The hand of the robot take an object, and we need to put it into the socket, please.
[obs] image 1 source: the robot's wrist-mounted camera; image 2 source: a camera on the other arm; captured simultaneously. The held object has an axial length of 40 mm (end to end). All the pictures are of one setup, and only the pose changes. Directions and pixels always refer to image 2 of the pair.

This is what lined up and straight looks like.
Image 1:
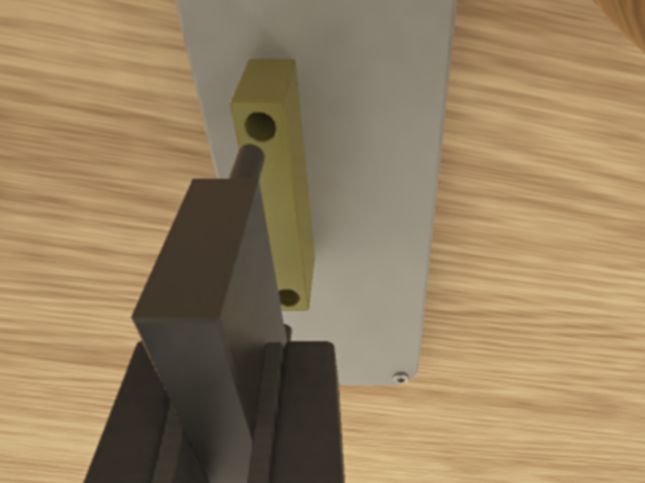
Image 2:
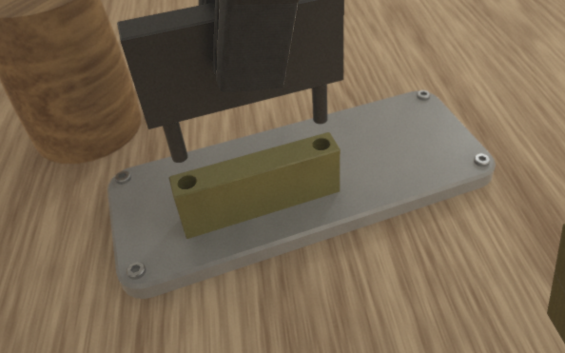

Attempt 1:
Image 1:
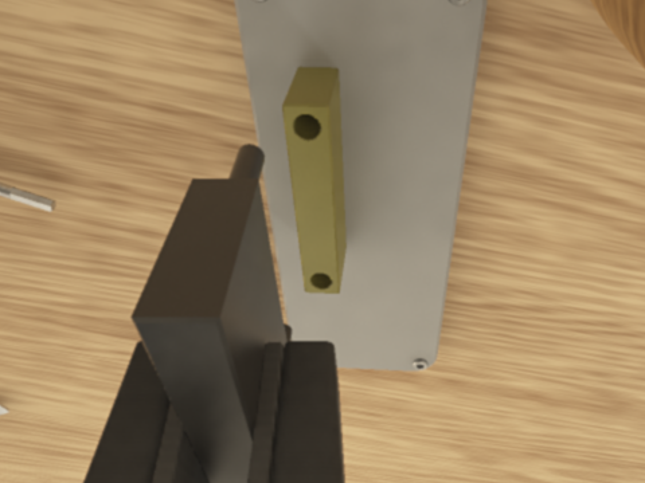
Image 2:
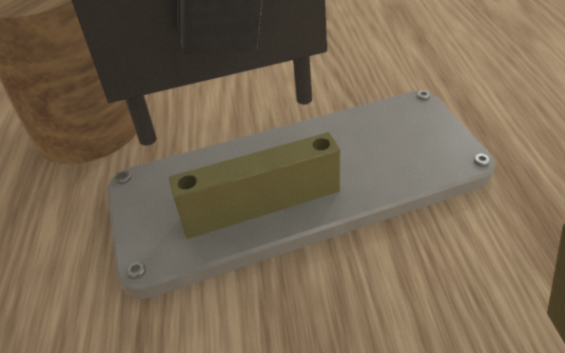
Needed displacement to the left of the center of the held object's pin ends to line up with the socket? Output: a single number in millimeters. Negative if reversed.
-5.1
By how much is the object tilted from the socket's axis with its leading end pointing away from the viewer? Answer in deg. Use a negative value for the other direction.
-3.4
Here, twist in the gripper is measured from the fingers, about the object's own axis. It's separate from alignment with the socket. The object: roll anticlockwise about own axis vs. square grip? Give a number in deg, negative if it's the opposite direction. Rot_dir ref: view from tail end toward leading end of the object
0.0

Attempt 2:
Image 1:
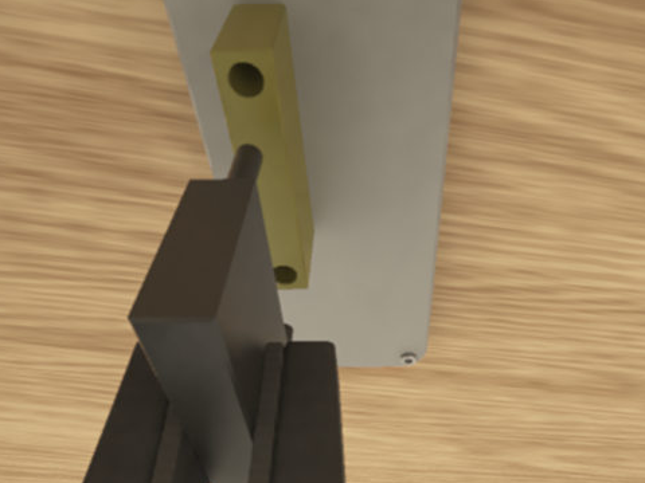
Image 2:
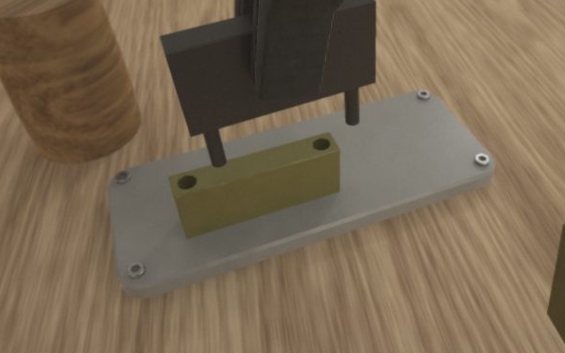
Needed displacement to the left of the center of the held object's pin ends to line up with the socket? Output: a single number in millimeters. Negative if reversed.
9.5
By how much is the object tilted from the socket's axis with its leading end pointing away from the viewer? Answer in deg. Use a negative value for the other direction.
0.6
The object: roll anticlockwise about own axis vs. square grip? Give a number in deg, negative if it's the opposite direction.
0.8
